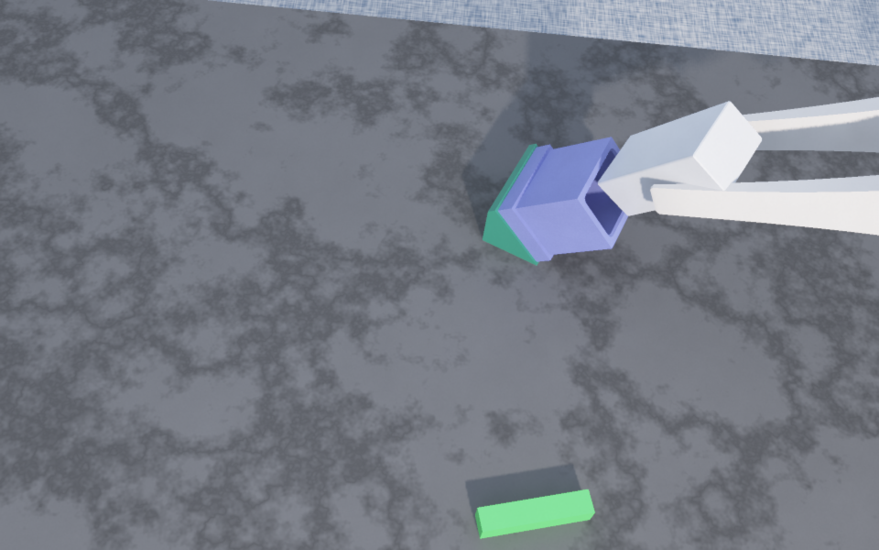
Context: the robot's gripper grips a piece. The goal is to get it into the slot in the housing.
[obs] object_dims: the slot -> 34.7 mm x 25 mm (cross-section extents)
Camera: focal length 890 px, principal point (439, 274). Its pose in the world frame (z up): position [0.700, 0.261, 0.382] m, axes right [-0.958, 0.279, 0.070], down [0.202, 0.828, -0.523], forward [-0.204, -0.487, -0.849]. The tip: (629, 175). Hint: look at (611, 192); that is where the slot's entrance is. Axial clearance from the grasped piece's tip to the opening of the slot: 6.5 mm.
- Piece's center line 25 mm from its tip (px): (664, 165)
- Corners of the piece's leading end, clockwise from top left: (630, 136), (660, 168), (627, 215), (597, 183)
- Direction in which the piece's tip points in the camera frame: [-0.44, 0.08, 0.90]
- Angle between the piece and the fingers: 35°
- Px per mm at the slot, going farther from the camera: 1.2
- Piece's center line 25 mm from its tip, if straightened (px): (675, 167)
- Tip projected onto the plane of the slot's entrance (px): (618, 177)
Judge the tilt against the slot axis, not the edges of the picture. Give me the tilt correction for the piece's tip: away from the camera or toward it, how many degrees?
Toward the camera, 16°
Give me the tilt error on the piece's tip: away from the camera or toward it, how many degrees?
Away from the camera, 16°
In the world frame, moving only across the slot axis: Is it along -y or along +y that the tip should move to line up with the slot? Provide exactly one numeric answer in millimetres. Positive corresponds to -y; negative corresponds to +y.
-7.2
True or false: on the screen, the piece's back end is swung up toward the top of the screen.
True
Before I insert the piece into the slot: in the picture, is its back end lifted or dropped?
Lifted
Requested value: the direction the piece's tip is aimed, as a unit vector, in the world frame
[0.25, -0.49, -0.83]
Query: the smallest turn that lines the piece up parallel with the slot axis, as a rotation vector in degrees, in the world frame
[-4, -15, 7]
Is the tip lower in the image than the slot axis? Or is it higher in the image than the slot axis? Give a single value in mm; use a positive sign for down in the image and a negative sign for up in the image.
-6.5
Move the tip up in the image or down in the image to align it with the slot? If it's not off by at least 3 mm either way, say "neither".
Down
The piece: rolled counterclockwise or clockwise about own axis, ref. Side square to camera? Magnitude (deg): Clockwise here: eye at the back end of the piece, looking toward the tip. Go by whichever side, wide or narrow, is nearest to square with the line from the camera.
33° counterclockwise
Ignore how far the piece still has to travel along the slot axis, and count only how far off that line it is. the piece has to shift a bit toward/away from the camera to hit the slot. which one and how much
toward, 7.1 mm
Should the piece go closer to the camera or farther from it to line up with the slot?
Closer
